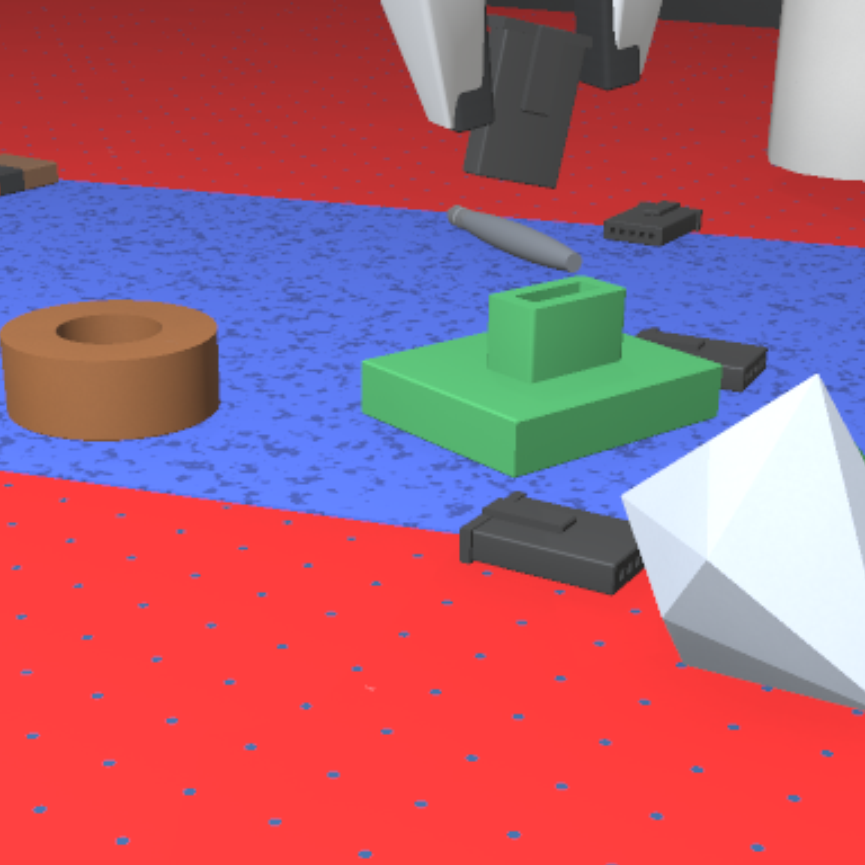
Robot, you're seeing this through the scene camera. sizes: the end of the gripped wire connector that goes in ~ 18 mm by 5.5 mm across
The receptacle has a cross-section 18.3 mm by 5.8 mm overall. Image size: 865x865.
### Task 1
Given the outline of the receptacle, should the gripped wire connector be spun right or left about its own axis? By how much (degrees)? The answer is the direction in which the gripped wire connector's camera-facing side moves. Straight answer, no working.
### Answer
Right, 10 degrees
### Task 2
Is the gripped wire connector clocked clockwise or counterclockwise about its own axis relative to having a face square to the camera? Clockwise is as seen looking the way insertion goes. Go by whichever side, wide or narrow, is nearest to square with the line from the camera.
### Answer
Counterclockwise
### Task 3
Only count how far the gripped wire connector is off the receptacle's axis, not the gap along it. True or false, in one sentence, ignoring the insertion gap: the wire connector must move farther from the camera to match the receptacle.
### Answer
True, it must move farther from the camera.
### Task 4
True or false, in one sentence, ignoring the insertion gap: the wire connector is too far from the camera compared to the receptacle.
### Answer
False, it is not too far from the camera.
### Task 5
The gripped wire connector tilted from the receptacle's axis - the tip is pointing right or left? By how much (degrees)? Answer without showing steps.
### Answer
Left, 10 degrees
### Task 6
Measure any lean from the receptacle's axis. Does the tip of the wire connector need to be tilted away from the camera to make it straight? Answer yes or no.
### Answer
yes
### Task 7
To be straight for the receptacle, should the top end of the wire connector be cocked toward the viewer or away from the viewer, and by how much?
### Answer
Toward the viewer, 9°
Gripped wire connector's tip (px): (509, 180)
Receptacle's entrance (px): (558, 291)
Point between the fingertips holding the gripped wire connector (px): (537, 101)
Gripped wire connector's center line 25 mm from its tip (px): (538, 38)
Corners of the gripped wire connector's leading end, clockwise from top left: (460, 171), (540, 185), (556, 189), (476, 175)
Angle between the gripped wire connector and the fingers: 23 degrees
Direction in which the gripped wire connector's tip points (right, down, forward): [-0.19, 0.93, 0.32]
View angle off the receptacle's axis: 75 degrees
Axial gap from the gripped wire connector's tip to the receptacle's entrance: 2.3 cm
